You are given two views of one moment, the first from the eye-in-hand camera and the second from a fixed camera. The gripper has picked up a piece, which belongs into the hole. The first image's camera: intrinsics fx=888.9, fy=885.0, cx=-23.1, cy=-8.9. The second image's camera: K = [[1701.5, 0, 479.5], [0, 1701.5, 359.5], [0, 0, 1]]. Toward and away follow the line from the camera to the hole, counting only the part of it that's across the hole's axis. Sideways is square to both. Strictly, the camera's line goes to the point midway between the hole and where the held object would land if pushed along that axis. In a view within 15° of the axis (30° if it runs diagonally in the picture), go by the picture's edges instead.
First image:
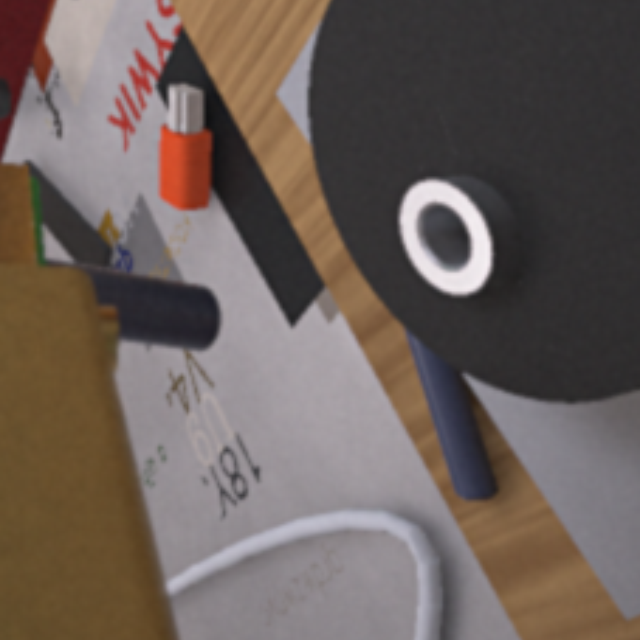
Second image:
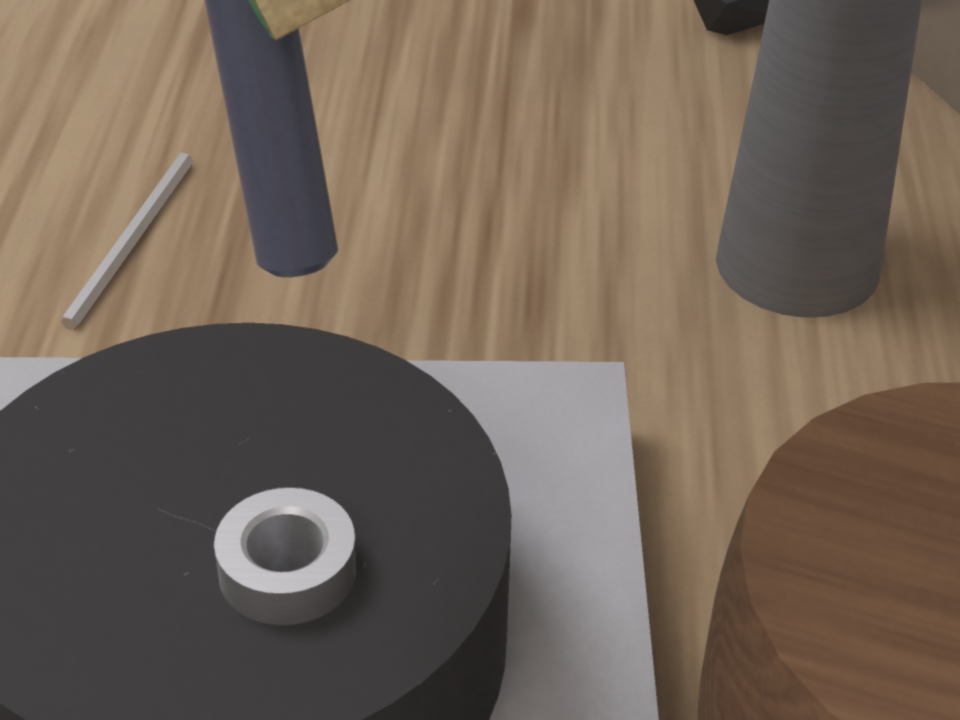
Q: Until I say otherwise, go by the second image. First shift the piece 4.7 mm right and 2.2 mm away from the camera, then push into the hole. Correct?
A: No. That move goes the wrong way. Tilt the piece's rear end 6° right and 20° towards the camera, pivoting on its leading end. Move the piece 4.7 mm left and 2.2 mm away from the camera. Then push it straight in.
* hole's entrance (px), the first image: [443, 236]
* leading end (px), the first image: [205, 318]
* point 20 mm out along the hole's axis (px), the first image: [349, 254]
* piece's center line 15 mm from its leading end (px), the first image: [127, 306]
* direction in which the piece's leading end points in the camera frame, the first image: [0.87, 0.27, 0.41]
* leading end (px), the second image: [299, 266]
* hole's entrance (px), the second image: [284, 538]
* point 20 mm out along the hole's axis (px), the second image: [274, 436]
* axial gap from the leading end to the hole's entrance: 49.8 mm
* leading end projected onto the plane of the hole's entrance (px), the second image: [320, 547]
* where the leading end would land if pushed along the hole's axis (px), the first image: [457, 266]
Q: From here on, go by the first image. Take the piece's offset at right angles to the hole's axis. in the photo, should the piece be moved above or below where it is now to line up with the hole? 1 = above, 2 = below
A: 1
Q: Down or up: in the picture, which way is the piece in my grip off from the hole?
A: down
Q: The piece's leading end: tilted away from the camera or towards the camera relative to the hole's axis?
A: away
